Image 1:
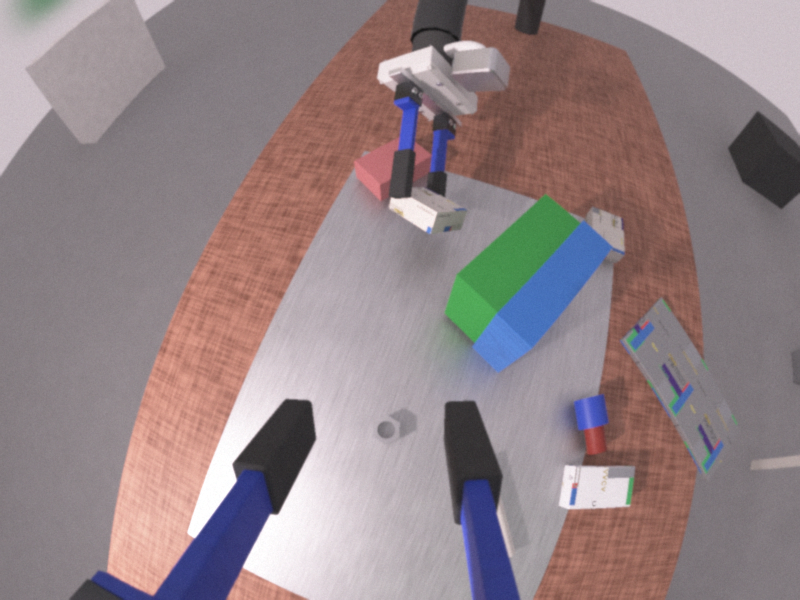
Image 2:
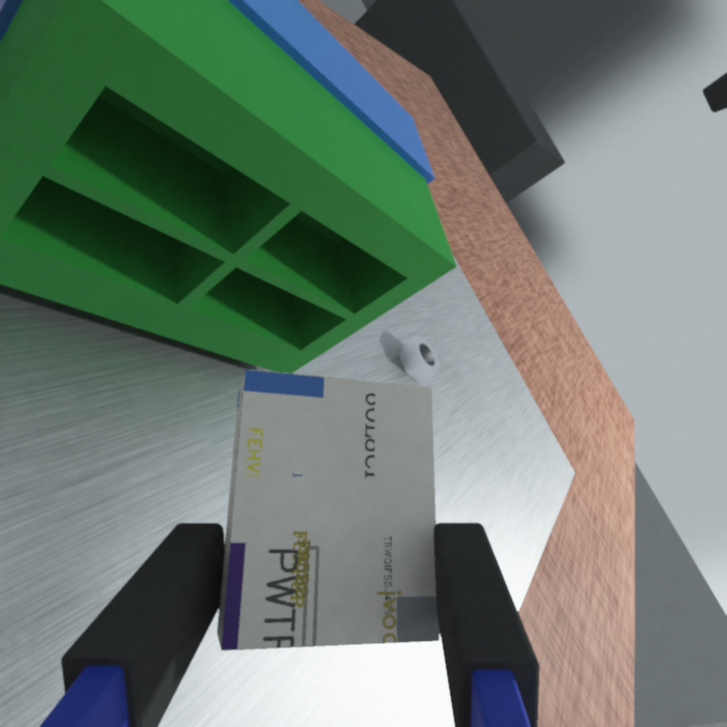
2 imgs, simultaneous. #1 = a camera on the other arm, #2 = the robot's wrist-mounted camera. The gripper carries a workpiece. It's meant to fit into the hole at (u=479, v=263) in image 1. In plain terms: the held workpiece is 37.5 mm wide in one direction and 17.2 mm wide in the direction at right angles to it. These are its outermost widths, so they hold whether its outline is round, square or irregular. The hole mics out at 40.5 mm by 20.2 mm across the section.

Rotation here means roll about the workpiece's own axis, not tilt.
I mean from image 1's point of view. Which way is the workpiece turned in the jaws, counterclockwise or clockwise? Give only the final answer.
counterclockwise

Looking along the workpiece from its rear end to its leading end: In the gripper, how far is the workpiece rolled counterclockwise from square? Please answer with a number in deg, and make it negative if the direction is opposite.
-20

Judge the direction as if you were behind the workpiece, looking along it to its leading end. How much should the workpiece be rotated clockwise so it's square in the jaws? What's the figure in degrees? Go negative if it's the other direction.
-20
